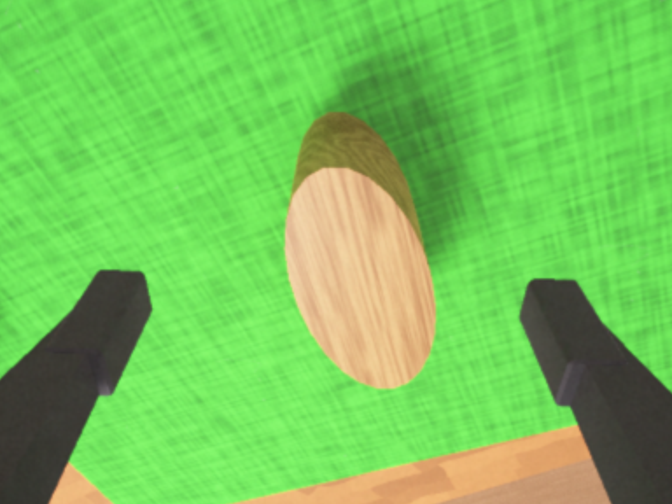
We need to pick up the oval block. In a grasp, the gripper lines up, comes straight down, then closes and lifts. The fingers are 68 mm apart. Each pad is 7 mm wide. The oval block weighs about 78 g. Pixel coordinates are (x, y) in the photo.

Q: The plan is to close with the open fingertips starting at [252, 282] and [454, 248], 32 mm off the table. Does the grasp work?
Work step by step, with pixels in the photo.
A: Way in: clear.
The fingers overlap it by 13 mm from their tips.
Width at the pads: 42 mm
Once gripped, the pads press on it head-on.
Weight: about 78 g
Center of mass: [361, 252], 2 mm horizontally from the middle of where it's gripped
The pads can hold that.
Answer: Yes.
